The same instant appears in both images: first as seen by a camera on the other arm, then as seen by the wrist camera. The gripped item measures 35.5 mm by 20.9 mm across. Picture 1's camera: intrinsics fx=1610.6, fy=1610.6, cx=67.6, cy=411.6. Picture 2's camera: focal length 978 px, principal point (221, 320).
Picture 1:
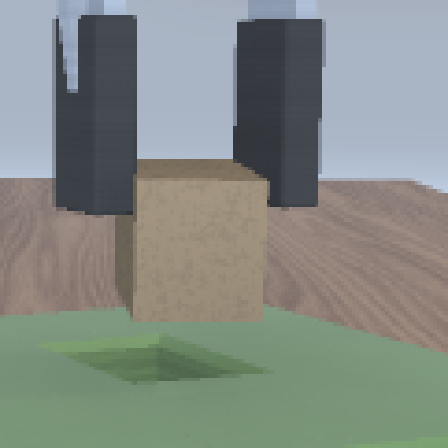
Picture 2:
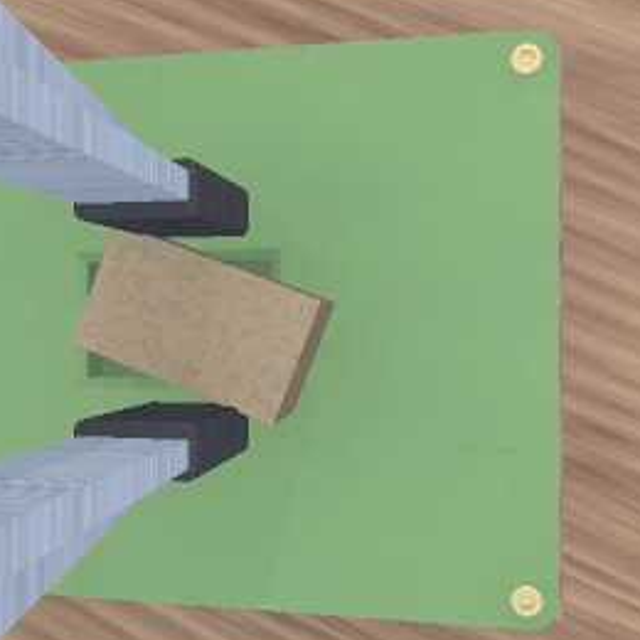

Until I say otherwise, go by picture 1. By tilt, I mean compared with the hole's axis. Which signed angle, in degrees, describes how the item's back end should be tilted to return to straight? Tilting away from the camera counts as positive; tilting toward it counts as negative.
+2°
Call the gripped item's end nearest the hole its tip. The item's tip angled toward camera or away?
away
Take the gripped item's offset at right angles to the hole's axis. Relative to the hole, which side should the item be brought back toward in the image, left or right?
Left
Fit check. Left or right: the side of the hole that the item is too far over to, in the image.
Right
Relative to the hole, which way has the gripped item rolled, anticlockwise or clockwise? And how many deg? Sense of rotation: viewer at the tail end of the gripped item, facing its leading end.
clockwise, 21°
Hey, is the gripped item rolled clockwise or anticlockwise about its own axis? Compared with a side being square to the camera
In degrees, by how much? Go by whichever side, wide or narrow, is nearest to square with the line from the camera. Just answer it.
anticlockwise, 8°
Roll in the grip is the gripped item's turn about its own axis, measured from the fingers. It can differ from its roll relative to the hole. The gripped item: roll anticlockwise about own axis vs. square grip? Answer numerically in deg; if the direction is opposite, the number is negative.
-21
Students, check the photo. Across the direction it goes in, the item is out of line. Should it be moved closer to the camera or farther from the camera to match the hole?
Farther
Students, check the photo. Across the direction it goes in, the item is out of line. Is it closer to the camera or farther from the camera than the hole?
Closer
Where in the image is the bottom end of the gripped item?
(183, 302)
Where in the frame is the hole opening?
(149, 357)
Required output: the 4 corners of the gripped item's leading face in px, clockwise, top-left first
(114, 284), (227, 285), (261, 322), (133, 322)
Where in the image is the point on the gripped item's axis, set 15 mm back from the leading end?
(186, 216)
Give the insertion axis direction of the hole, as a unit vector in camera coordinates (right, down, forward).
[0.00, 0.98, 0.22]
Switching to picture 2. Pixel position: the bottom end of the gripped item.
(223, 321)
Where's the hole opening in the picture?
(174, 320)
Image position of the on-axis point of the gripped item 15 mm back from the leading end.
(204, 322)
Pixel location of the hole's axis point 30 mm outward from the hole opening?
(121, 320)
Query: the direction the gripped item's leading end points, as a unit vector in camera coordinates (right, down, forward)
[0.21, 0.00, 0.98]
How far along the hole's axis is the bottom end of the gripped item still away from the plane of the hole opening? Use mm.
11.8 mm
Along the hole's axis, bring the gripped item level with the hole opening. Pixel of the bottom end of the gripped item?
(238, 321)
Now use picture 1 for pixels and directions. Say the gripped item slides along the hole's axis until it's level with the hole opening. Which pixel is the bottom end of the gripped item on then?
(182, 369)
